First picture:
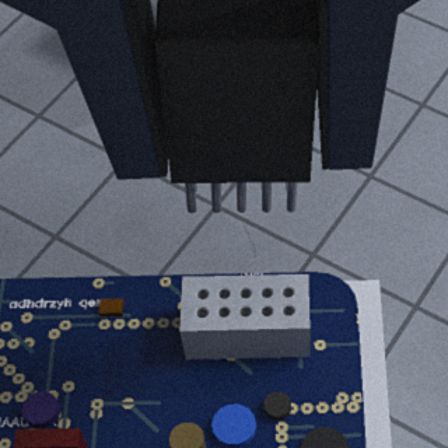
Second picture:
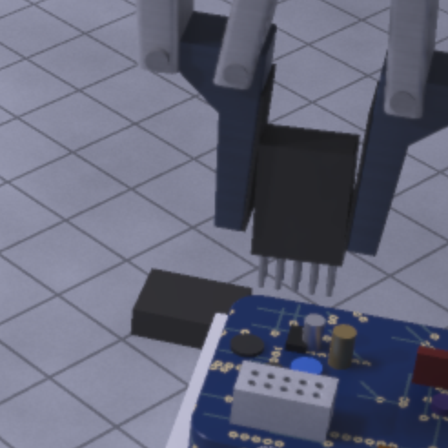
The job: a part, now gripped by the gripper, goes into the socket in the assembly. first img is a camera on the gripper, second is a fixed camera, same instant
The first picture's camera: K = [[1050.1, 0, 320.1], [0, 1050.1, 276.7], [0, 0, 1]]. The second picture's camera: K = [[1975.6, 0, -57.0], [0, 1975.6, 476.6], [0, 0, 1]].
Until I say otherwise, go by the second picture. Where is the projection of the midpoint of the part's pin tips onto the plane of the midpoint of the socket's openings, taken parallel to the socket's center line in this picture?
(281, 385)
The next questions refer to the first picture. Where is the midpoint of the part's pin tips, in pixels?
(241, 199)
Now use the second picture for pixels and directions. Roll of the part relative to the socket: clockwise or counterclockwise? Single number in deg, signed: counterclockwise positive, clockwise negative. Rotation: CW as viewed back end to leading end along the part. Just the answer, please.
1
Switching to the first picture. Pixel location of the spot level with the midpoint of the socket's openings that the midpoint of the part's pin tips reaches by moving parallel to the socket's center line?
(250, 296)
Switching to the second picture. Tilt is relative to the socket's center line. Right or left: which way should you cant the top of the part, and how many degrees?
Right, 2 degrees
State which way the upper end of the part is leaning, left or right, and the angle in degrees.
Left, 2 degrees
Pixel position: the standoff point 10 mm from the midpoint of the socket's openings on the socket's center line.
(291, 347)
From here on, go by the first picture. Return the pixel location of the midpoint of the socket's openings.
(245, 302)
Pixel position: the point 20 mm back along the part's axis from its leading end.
(239, 104)
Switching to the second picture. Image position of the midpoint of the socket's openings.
(286, 383)
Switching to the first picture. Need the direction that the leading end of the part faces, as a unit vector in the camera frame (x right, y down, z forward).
[-0.05, 0.54, 0.84]
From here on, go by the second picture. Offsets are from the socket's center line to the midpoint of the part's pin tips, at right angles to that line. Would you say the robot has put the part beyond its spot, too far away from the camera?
No
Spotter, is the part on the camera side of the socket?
Yes
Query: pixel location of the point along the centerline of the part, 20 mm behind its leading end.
(303, 203)
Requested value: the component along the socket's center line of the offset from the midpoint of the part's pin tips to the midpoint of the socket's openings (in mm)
26.5
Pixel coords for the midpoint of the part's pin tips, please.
(296, 285)
